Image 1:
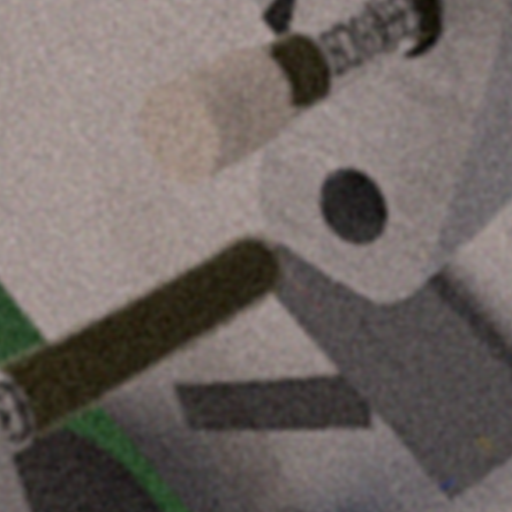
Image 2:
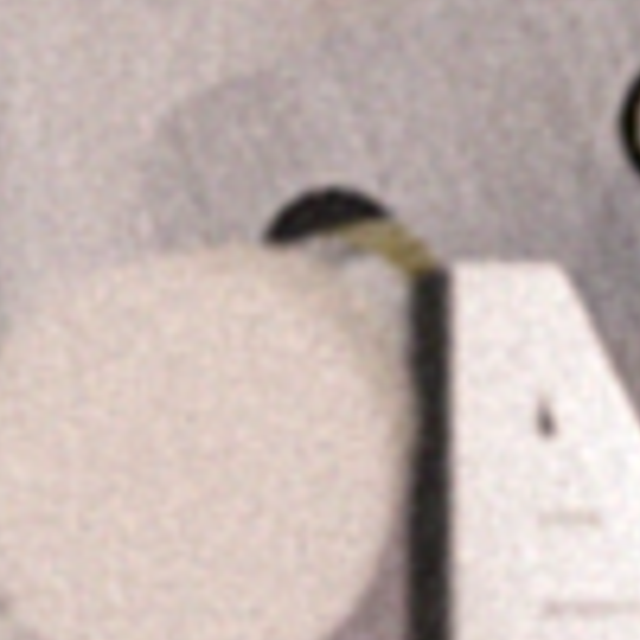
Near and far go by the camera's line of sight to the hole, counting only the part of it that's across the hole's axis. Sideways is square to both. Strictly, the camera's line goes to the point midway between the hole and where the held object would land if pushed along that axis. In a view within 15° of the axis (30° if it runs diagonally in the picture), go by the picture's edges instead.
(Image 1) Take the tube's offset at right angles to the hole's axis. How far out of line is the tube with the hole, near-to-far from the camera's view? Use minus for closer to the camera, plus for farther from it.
-5.2 mm
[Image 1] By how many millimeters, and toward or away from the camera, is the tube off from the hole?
5.2 mm toward the camera.
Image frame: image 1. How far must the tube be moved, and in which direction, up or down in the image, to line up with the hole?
1.0 mm down
